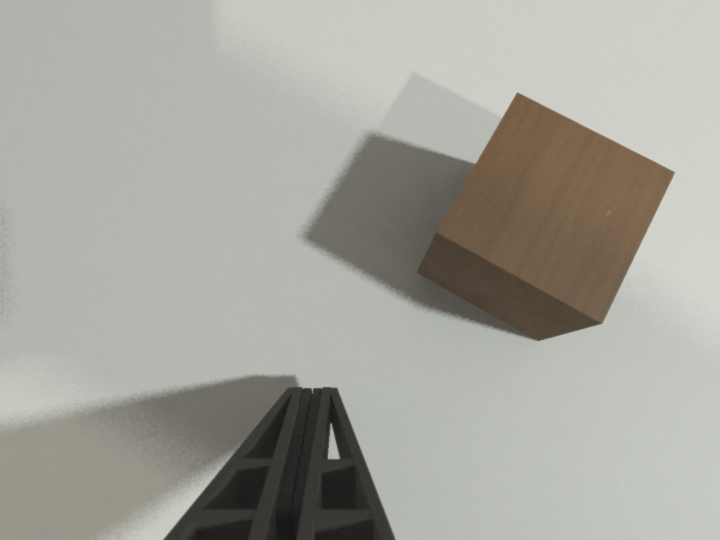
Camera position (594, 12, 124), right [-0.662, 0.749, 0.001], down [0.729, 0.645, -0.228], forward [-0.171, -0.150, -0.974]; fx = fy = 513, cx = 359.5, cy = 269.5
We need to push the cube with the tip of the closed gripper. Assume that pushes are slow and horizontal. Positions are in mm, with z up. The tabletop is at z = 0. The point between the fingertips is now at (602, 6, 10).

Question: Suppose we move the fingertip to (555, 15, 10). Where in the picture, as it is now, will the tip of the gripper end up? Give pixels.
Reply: (482, 269)

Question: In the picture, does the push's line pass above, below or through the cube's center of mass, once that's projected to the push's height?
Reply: Through it

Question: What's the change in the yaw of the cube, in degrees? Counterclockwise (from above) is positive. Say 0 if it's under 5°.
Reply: 0
